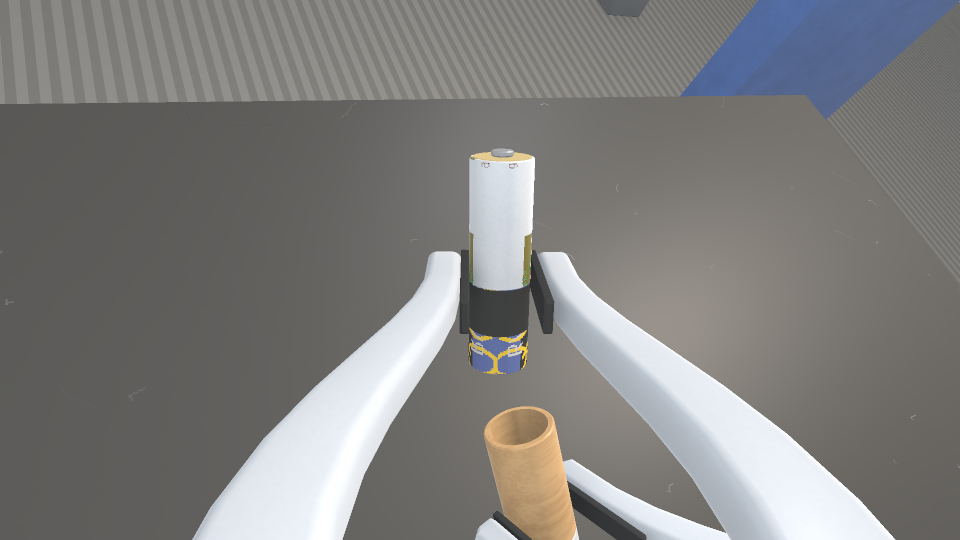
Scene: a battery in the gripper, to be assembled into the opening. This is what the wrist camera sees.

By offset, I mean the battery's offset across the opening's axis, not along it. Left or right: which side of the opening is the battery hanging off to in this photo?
left
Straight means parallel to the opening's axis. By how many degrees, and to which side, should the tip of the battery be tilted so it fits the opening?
13° to the right
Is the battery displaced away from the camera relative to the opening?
No
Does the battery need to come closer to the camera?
No.
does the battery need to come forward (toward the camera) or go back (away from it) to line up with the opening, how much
back, 1.3 mm
